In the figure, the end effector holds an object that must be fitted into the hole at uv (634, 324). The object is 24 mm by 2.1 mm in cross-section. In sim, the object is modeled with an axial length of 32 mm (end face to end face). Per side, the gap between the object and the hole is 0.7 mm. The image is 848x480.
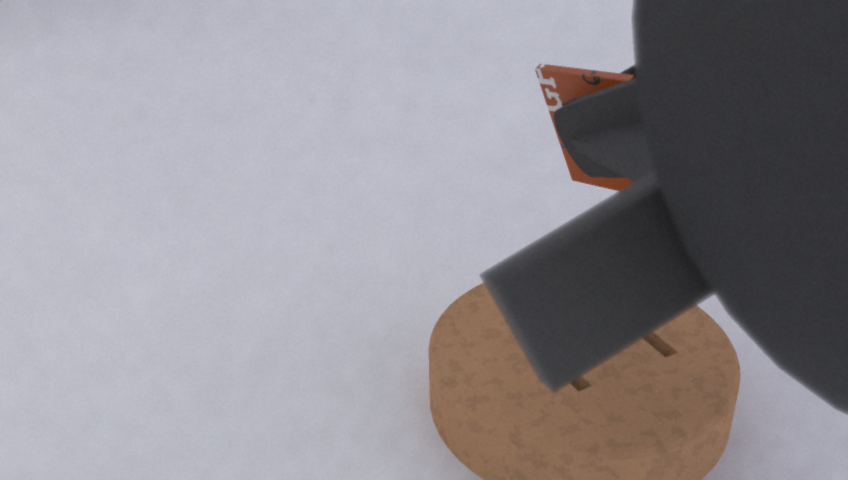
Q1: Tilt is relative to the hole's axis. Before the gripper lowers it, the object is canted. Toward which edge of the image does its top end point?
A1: Left
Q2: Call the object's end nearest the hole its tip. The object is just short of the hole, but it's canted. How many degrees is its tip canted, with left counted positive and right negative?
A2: -17°
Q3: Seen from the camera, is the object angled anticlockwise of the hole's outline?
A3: Yes
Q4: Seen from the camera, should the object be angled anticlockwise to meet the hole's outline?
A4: No
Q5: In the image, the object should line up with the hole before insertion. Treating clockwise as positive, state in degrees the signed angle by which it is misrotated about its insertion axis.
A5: -19°
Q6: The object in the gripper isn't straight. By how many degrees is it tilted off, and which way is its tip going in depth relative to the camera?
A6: 14°, tip away from the camera
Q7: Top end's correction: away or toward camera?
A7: away
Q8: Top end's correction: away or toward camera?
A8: away
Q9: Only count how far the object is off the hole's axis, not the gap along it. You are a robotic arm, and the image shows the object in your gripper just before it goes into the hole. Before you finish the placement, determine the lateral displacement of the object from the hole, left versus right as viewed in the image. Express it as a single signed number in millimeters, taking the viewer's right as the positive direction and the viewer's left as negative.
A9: -7 mm
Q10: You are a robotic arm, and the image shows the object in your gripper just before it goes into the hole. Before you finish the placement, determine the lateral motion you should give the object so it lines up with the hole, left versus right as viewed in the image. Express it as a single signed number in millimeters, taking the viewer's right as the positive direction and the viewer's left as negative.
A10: +7 mm
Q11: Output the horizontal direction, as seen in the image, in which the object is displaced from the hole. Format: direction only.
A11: left
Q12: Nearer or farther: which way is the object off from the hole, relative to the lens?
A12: Farther
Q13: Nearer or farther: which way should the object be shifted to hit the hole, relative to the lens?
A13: Nearer
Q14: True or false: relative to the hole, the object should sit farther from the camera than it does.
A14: False
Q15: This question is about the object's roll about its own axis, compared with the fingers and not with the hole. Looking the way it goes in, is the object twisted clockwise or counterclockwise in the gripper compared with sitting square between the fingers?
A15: It's twisted counterclockwise in the gripper.
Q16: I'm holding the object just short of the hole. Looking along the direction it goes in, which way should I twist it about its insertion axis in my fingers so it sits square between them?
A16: Clockwise
